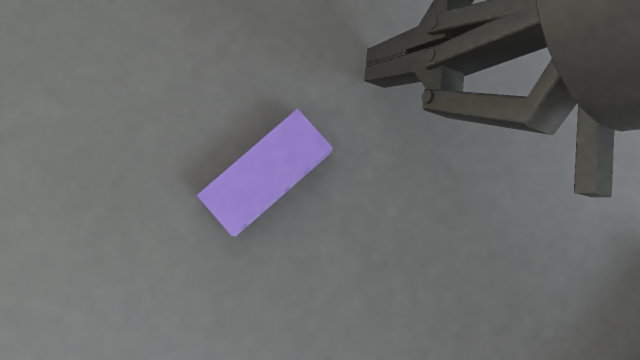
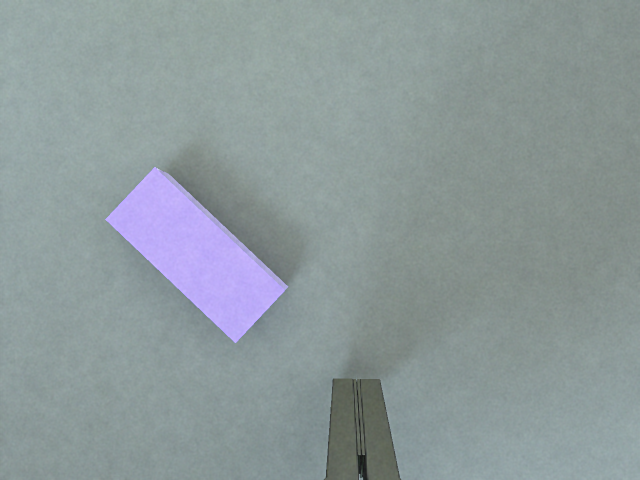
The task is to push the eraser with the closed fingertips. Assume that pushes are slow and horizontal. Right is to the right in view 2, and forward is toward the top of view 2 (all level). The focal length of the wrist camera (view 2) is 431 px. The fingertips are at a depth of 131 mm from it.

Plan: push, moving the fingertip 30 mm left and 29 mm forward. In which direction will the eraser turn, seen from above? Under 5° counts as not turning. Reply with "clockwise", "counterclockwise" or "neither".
neither

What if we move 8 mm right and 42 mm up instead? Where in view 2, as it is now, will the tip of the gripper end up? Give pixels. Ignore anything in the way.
(410, 458)

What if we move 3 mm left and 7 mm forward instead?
(345, 366)
